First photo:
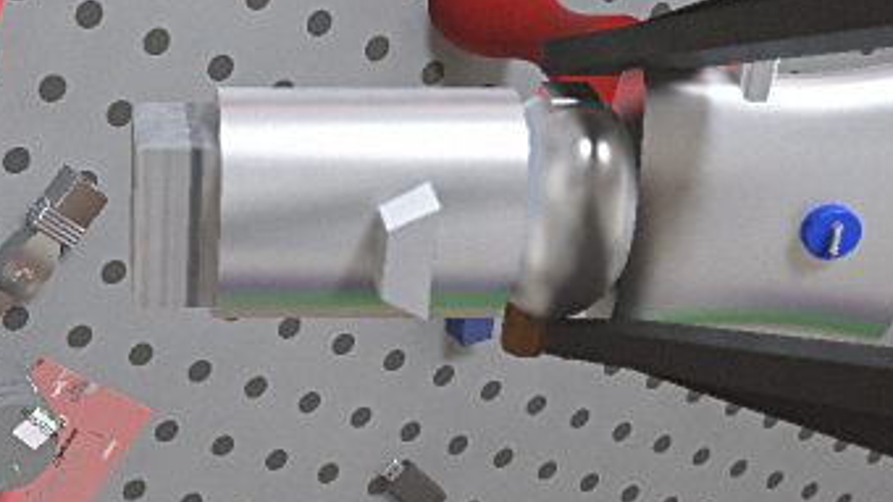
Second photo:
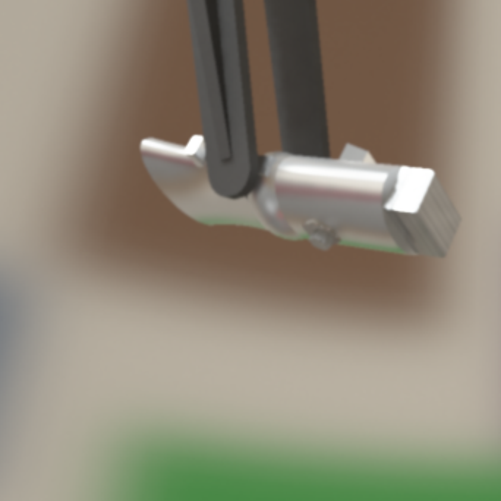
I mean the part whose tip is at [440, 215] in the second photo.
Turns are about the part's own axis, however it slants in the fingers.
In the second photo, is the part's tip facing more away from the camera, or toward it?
toward

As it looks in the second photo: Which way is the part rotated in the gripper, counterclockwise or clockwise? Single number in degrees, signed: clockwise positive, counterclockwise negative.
26.9

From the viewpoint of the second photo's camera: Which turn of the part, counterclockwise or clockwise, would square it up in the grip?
counterclockwise

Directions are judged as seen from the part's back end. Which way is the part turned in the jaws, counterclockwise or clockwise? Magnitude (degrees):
counterclockwise, 26.9 degrees
